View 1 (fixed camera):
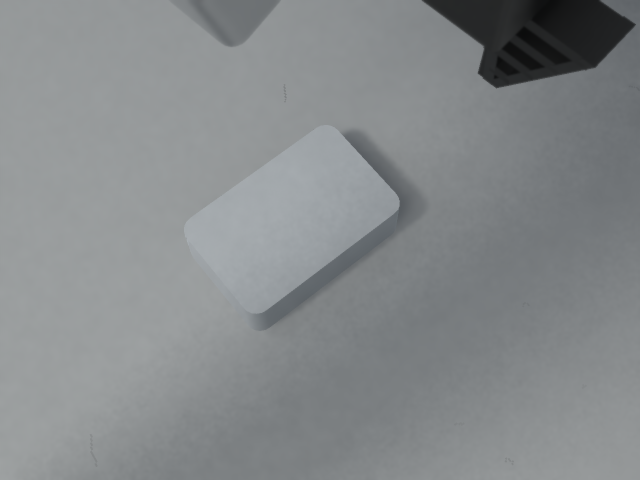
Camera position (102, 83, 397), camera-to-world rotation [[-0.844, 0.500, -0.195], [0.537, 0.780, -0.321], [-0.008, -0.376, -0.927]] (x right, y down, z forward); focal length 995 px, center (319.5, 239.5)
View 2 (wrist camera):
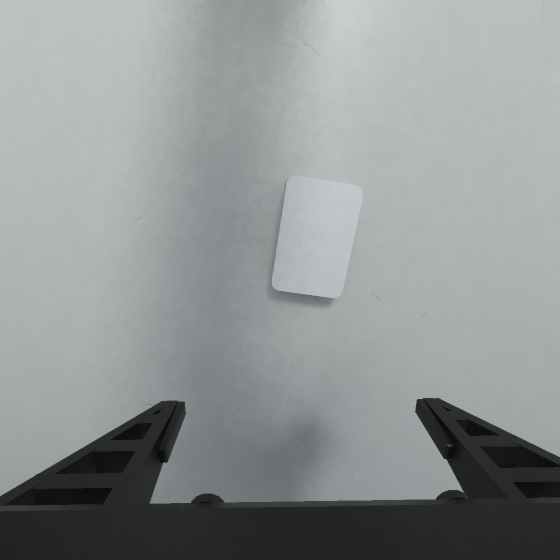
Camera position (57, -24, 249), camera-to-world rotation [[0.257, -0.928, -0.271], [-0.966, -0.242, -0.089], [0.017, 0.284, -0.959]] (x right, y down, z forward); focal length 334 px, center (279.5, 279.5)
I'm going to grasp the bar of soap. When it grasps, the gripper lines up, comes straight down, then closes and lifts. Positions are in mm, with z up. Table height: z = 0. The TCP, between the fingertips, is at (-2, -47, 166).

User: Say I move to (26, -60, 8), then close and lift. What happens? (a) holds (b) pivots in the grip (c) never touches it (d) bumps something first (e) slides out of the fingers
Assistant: a

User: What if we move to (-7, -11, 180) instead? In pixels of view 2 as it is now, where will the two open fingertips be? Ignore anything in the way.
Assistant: (18, 431) and (295, 428)

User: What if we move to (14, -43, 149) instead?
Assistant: (195, 330) and (400, 328)

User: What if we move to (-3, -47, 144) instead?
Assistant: (200, 369) and (389, 367)

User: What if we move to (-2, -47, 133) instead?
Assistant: (207, 351) and (380, 350)
